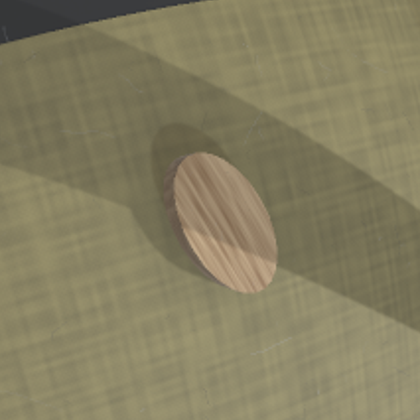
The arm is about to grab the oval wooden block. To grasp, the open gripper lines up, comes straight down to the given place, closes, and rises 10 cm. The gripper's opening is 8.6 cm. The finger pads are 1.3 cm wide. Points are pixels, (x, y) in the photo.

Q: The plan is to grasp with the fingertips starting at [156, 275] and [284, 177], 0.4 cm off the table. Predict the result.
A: It's held firmly, and lifts cleanly.
